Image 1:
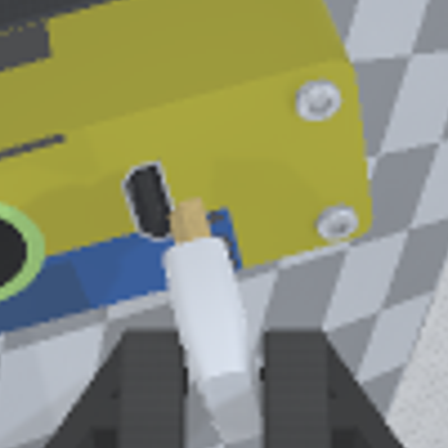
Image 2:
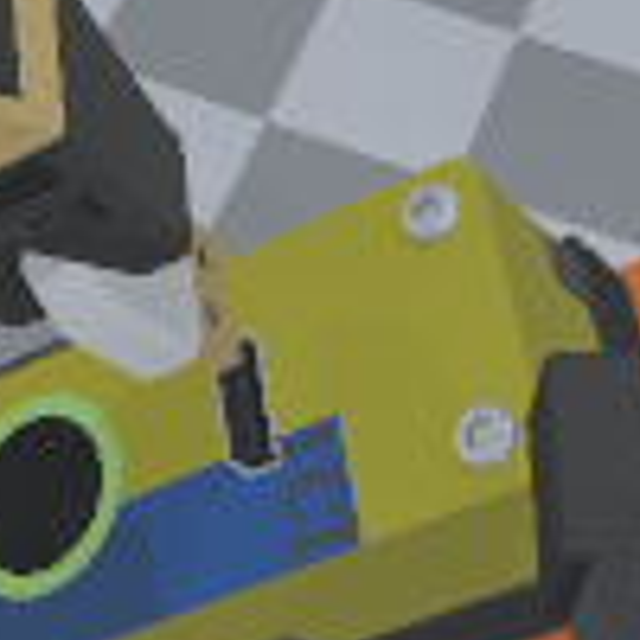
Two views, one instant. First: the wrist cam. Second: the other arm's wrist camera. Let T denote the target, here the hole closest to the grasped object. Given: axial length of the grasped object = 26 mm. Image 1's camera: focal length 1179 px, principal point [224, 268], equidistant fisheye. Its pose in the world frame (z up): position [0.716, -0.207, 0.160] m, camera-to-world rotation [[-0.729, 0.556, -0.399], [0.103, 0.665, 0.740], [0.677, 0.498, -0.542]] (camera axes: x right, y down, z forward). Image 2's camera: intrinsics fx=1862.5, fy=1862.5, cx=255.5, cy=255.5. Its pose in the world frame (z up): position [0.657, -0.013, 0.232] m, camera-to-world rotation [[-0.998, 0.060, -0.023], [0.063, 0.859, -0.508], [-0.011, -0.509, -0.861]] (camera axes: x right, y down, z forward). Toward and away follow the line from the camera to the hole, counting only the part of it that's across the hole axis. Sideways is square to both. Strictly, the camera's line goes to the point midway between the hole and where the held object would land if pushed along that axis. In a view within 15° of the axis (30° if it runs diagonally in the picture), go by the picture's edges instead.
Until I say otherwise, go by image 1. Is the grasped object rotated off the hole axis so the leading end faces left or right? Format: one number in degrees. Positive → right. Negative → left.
1

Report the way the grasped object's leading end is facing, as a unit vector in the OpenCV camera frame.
[-0.19, -0.75, 0.63]

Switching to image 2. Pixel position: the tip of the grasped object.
[212, 309]

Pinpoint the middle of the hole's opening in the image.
[244, 406]

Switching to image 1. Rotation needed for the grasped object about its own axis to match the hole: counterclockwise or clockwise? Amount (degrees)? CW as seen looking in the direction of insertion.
0 deg

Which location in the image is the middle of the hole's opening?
[150, 204]

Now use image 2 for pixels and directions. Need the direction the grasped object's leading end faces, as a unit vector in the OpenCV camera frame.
[0.54, 0.36, 0.76]

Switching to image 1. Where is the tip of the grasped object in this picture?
[193, 236]

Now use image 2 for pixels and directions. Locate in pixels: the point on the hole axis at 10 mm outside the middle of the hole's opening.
[188, 375]

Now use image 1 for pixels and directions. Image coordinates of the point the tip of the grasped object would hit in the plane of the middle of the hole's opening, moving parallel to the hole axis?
[177, 171]

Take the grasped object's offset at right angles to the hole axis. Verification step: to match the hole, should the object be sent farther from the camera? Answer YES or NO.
YES

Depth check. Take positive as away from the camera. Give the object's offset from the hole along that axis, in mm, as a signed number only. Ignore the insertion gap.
-4.9

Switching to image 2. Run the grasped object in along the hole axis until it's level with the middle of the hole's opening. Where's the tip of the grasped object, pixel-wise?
[276, 348]
